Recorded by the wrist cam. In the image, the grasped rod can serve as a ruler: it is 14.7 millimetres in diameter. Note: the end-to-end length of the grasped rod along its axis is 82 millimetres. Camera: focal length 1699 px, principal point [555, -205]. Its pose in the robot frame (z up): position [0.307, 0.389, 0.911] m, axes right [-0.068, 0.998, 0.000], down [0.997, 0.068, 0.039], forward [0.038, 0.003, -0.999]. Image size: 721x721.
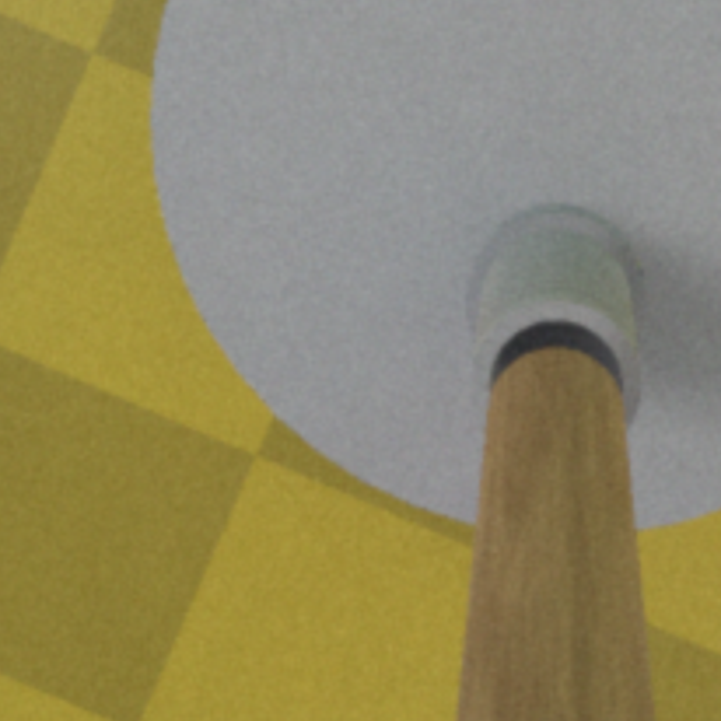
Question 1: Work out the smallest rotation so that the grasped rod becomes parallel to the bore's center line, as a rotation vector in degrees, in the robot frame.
[0, 0, 0]
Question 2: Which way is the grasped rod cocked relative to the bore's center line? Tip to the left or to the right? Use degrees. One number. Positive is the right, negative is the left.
0.0
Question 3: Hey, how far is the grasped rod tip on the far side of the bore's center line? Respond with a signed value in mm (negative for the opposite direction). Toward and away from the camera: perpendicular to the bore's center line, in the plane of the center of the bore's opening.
-0.1
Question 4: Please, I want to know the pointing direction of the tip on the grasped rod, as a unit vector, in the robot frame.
[0.00, 0.00, -1.00]
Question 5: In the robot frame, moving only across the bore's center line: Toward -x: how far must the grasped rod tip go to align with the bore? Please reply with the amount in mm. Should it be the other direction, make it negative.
-0.1
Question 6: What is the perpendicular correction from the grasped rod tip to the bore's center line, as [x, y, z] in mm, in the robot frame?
[0.1, 0.0, 0.0]
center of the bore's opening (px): [555, 385]
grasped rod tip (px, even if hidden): [555, 411]
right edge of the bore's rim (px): [622, 385]
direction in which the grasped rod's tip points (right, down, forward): [0.00, -0.04, 1.00]
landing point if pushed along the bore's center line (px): [555, 385]
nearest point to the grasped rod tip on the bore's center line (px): [555, 412]
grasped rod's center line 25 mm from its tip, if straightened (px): [555, 519]
